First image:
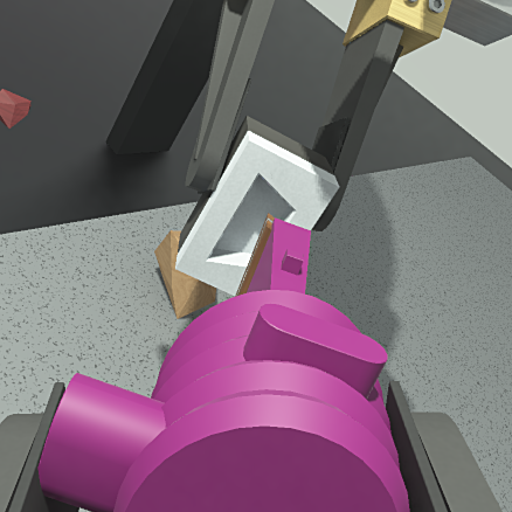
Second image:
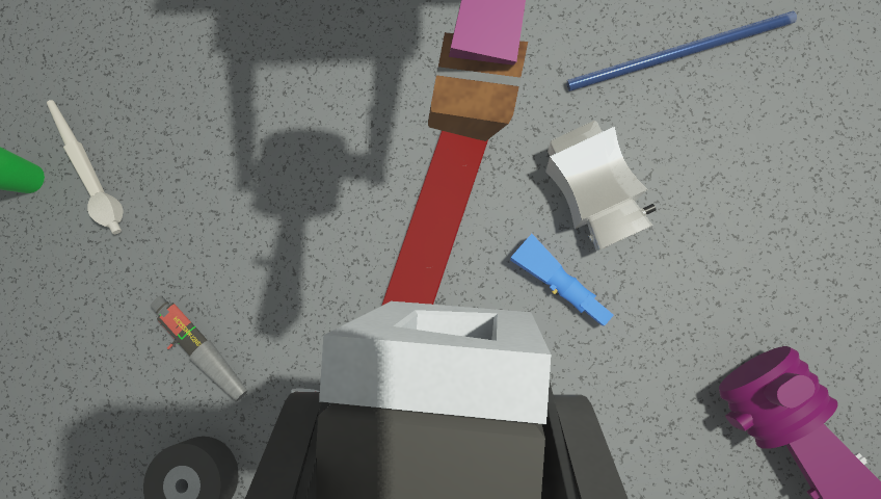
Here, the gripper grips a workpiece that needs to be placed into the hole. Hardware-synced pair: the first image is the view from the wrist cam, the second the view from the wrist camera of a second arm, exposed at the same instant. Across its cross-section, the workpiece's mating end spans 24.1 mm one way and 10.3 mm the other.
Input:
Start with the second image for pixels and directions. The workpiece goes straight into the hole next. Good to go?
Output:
No. Tilt the workpiece's rear end 7° to the left and 4° further from the camera, pivoting on its tip. Twist it 9° clockwise, as seen from its rear end. Shift the workpiece 6 mm further from the camera. Then push it straight in.
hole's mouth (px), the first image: (254, 229)
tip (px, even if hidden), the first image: (270, 266)
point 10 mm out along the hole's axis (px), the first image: (256, 246)
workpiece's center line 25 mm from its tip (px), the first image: (268, 317)
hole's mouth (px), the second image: (450, 321)
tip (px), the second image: (462, 127)
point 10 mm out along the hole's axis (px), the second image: (454, 256)
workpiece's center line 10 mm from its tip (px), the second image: (476, 57)
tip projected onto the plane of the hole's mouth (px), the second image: (449, 326)
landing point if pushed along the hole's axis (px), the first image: (263, 212)
